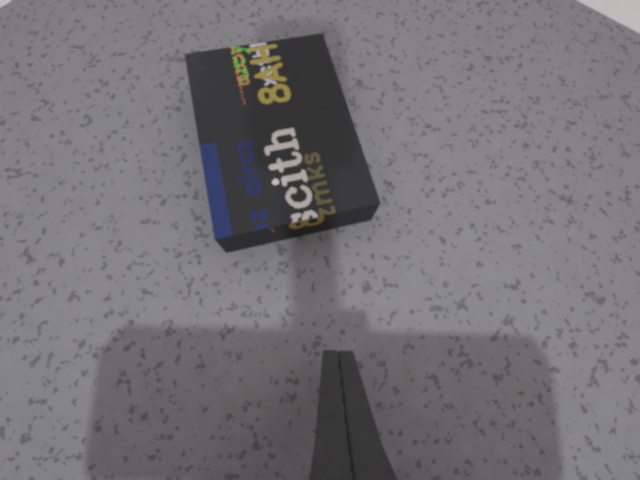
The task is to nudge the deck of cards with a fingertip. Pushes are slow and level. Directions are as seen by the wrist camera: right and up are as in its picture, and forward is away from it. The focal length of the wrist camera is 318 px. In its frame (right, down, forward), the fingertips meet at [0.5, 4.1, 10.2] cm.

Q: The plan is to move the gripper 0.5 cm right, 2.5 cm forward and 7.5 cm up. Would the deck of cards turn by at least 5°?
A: Yes.
